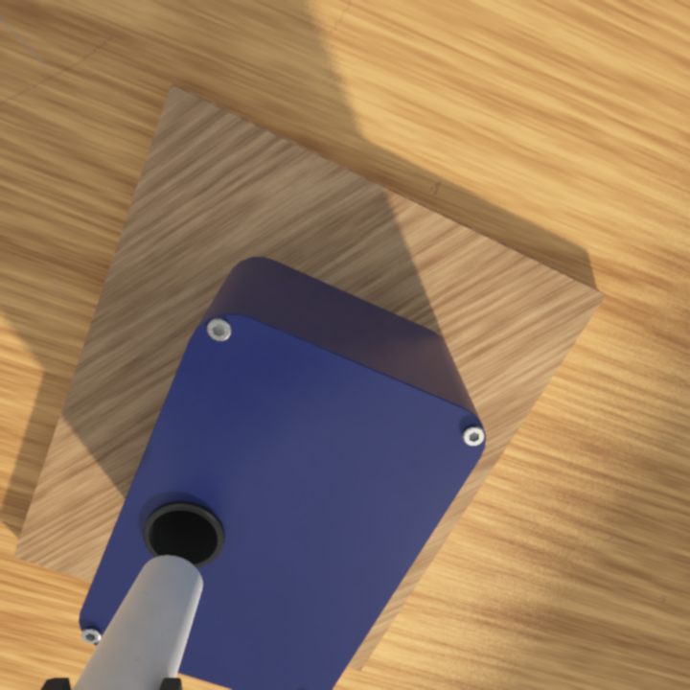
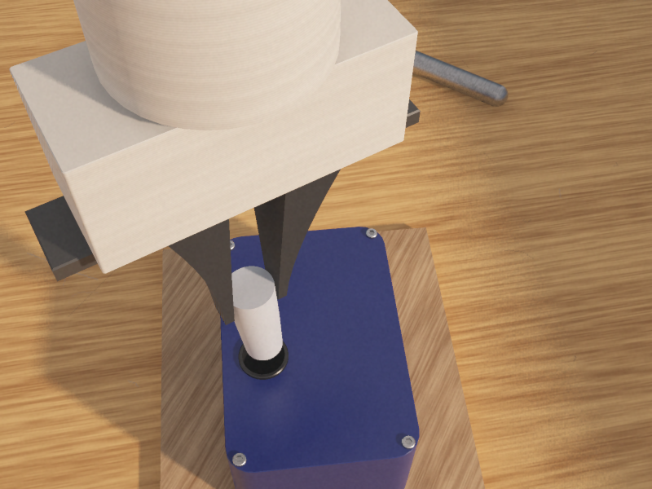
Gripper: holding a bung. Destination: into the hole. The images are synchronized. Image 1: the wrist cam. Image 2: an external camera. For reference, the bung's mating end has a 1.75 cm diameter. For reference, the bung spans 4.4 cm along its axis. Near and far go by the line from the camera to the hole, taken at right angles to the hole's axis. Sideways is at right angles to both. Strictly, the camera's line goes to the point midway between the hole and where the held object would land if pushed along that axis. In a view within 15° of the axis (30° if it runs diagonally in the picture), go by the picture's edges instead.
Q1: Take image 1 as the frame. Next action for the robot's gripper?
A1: Swing the bung's back end 4° to the right, pivoting on its tip. Move the bung 0.7 mm to the left and 1.7 mm nearer to the camera. Then guide it straight in.
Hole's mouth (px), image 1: [183, 538]
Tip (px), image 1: [171, 581]
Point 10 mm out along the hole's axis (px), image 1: [174, 565]
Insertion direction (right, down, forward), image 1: [-0.01, -0.38, 0.93]
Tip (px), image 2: [263, 343]
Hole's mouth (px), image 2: [263, 354]
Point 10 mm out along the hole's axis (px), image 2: [262, 343]
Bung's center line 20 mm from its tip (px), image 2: [257, 319]
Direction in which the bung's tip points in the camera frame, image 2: [0.06, 0.58, 0.82]
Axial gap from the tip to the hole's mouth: 13.4 mm
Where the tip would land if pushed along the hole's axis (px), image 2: [265, 358]
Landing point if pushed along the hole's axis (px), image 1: [184, 544]

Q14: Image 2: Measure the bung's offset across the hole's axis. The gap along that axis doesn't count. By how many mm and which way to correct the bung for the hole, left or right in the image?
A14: 0.7 mm left

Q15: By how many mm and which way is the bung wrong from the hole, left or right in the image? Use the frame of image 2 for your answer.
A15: 0.7 mm right
